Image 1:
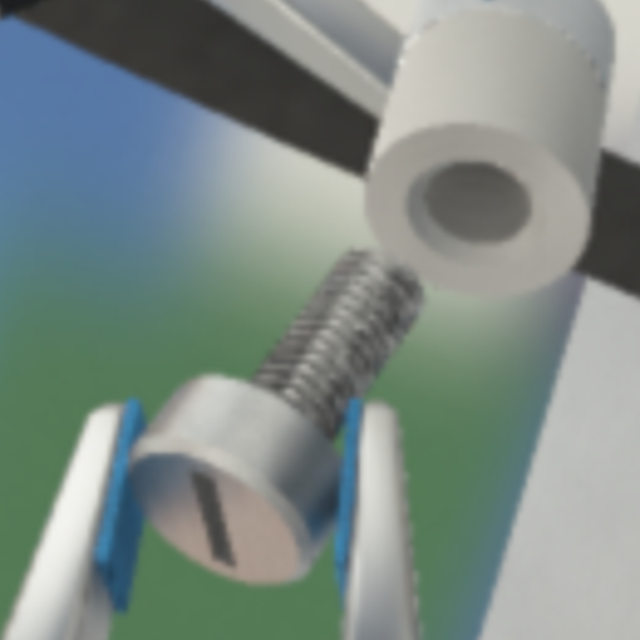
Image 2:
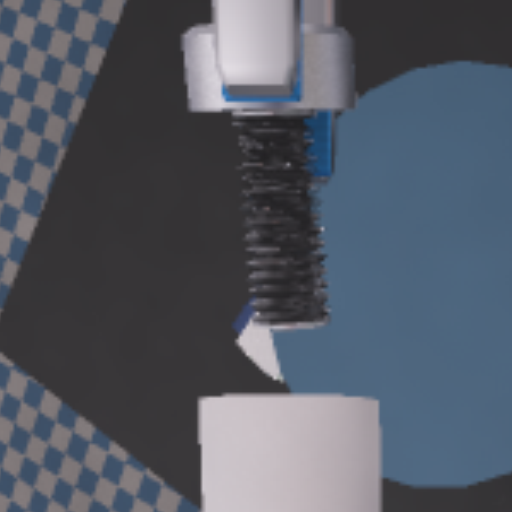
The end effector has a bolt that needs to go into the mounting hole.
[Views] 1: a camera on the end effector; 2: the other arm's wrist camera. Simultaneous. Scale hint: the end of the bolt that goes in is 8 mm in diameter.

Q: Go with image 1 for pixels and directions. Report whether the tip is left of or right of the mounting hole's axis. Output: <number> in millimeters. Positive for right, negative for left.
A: -5.9

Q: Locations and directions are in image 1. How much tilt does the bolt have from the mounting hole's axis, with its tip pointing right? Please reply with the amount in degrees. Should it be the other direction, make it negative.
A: 16

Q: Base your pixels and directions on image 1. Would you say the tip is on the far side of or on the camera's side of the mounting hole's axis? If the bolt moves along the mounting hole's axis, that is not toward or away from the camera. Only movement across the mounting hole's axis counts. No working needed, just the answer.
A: Far side

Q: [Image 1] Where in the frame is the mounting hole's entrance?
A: [475, 214]

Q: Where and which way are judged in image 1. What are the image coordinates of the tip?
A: [383, 282]

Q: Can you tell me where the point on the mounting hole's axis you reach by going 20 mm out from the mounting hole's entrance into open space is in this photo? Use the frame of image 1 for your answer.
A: [435, 394]

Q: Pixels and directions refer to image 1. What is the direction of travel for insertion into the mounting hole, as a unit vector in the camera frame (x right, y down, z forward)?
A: [0.12, -0.77, 0.62]

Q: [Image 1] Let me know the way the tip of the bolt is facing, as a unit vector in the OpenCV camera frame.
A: [0.40, -0.71, 0.58]

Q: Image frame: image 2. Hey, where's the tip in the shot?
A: [292, 324]

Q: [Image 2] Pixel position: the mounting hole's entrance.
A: [290, 401]

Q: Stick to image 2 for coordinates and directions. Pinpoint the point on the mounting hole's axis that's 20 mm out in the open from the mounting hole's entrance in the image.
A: [285, 206]

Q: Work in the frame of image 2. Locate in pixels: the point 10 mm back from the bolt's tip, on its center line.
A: [283, 218]

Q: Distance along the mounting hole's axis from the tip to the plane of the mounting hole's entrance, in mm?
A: 7.1 mm

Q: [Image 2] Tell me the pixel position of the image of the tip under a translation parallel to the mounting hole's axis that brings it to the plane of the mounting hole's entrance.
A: [294, 396]

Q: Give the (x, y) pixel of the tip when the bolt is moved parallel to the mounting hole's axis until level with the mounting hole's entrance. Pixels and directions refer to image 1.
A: [399, 223]
